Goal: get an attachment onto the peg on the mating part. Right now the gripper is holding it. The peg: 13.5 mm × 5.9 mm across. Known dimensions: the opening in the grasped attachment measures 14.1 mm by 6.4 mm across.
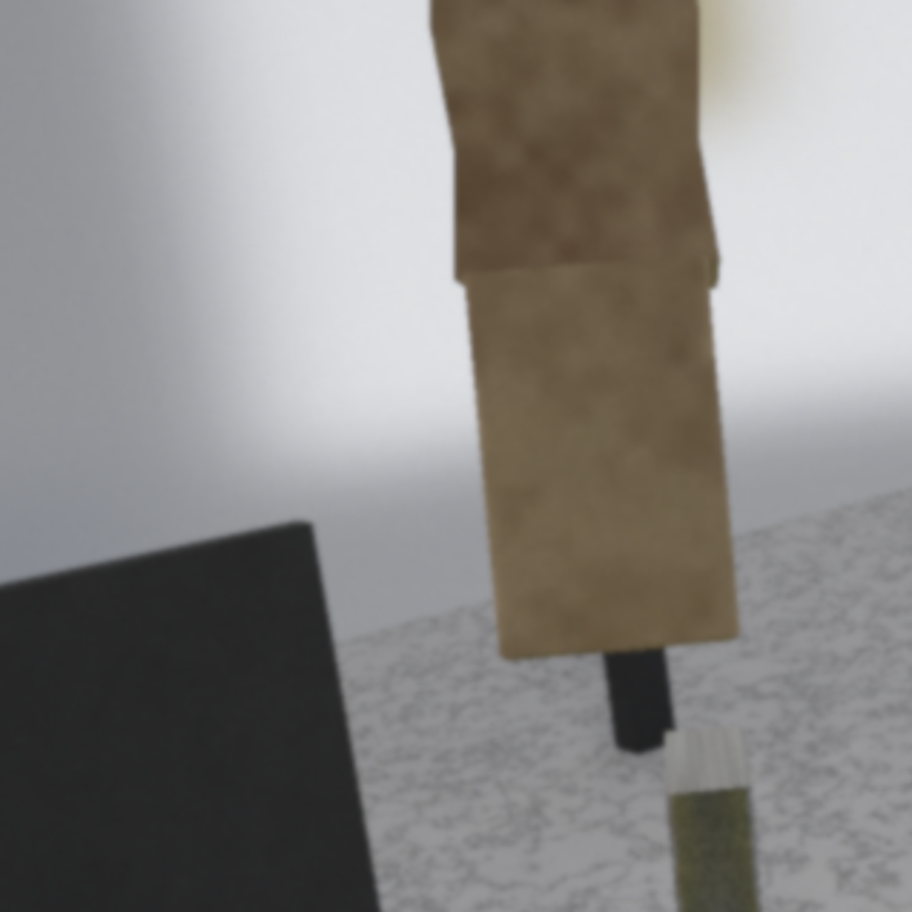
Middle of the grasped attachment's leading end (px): [628, 631]
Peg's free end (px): [706, 757]
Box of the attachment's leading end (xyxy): [497, 605, 741, 662]
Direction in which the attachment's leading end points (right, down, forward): [0.09, 0.99, 0.06]
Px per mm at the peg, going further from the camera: 4.6
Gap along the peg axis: 11.1 mm
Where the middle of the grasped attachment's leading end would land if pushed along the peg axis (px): [644, 788]

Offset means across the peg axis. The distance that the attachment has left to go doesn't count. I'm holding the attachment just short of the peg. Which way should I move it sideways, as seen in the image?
Right.

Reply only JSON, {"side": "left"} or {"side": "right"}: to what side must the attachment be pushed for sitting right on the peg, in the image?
{"side": "right"}

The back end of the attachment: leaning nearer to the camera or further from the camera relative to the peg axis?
Further

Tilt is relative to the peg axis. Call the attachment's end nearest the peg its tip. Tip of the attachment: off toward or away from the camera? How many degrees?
Toward, 8°

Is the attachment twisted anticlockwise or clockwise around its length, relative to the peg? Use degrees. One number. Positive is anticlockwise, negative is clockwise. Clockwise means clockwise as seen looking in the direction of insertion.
-1

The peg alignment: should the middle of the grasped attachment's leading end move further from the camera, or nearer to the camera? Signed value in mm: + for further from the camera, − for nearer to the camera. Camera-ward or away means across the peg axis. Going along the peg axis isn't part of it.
+5.1
